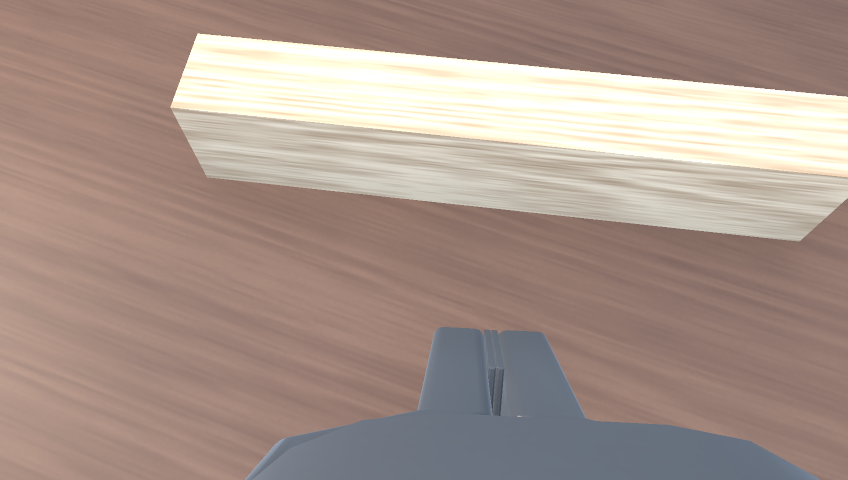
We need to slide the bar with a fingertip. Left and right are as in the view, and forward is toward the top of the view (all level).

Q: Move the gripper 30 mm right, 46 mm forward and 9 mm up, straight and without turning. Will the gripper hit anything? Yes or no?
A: Yes
